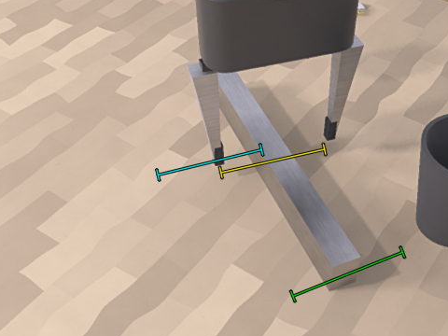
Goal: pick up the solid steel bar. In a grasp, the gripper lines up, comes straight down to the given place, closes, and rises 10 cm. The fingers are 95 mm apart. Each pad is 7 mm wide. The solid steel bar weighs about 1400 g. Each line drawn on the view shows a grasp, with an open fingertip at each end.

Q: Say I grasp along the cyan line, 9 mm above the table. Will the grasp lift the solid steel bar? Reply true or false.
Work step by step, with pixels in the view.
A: Open fingertips: [158, 174] and [261, 149]
Way in: a finger hits the solid steel bar at [263, 134].
Answer: false
